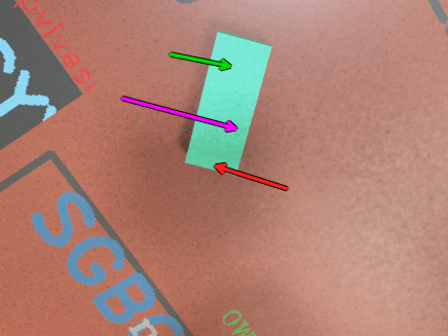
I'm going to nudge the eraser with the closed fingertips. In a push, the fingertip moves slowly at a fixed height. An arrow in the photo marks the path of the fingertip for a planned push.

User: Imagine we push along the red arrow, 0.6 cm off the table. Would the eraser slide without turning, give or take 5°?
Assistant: No.
